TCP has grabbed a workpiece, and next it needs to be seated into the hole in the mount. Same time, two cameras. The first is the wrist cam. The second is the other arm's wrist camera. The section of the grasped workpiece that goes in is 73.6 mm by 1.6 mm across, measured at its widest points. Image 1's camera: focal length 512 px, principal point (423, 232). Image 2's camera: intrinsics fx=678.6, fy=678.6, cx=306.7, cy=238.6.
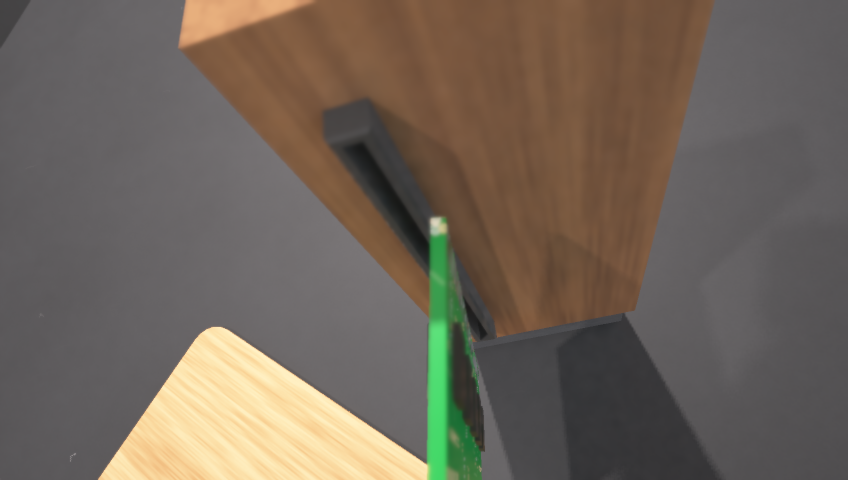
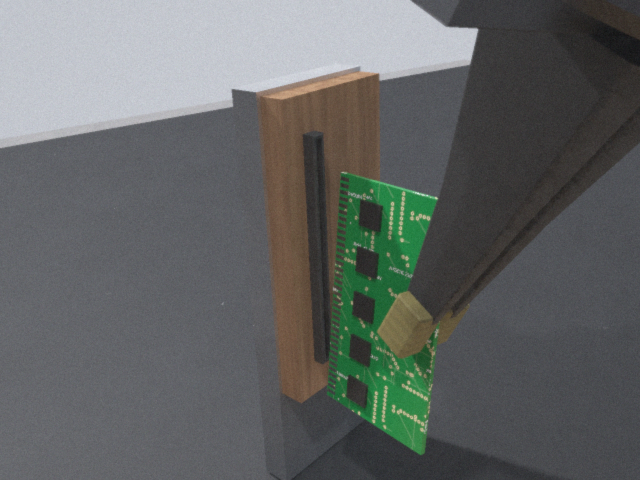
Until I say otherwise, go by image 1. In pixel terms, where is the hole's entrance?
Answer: (445, 280)

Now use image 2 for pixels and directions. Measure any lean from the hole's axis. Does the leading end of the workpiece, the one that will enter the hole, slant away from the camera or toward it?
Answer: away

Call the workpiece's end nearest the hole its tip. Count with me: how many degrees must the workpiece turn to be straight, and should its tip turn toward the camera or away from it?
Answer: 7 degrees, toward the camera.

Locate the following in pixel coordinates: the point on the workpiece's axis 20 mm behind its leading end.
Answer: (381, 310)

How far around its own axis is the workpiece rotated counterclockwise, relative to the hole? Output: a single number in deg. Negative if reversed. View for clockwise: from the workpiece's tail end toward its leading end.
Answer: -8

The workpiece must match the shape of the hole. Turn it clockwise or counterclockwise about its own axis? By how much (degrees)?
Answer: 8° counterclockwise

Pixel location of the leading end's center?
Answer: (335, 288)

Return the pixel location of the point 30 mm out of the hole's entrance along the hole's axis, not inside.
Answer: (404, 283)

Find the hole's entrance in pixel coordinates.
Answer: (323, 256)

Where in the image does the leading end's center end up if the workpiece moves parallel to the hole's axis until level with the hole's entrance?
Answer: (325, 285)

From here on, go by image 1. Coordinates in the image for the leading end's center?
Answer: (463, 321)

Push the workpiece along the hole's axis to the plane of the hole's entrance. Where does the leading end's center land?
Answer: (460, 300)

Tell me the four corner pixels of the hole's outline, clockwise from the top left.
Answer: (345, 152), (366, 146), (490, 337), (480, 339)

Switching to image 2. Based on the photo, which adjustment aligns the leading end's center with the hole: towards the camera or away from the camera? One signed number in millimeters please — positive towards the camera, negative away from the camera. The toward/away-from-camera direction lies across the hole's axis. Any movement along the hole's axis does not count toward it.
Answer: 5.7

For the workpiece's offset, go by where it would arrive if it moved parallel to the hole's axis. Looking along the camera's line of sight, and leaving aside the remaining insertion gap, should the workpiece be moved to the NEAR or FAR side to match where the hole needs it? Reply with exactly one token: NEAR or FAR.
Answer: NEAR

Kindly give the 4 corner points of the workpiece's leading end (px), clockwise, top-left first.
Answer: (339, 177), (343, 176), (330, 388), (326, 390)

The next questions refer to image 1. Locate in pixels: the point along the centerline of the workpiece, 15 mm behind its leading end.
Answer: (465, 413)

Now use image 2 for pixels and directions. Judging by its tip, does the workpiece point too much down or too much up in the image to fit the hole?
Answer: up

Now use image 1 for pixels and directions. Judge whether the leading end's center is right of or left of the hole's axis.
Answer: right
